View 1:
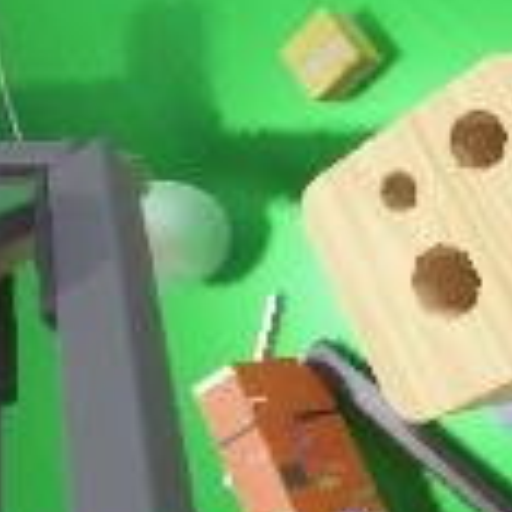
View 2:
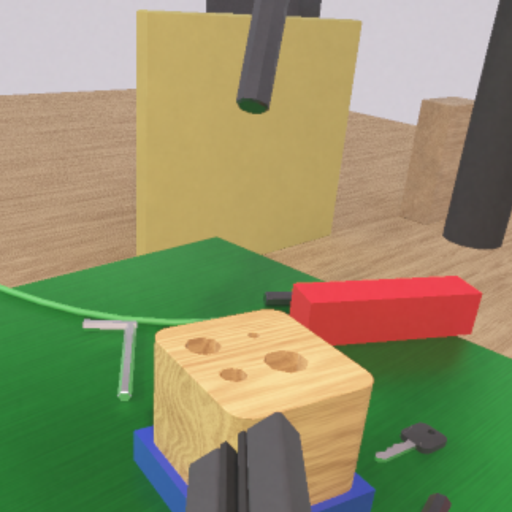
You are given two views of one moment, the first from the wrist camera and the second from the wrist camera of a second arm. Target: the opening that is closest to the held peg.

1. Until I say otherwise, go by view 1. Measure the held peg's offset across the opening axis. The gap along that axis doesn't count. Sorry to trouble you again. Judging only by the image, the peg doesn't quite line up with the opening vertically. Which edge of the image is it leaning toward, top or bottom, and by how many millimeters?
Top, 1 mm

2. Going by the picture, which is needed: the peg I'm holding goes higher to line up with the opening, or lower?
lower

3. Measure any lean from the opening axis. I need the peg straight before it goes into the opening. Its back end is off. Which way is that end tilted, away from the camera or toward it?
Toward the camera.

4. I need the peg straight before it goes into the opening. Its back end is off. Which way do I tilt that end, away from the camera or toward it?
Away from the camera.

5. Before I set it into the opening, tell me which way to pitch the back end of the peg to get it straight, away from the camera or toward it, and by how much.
Away from the camera by 31°

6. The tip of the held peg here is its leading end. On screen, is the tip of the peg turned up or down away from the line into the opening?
up
